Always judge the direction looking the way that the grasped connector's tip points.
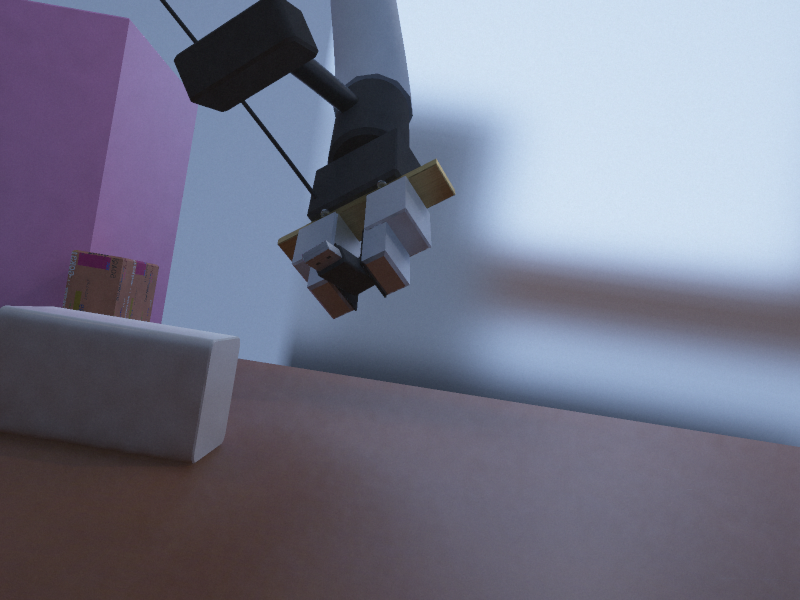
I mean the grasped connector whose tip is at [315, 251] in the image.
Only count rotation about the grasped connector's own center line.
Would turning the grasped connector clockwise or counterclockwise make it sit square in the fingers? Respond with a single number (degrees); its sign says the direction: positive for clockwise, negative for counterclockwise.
-7
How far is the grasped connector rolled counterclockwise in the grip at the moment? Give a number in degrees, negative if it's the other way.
-7
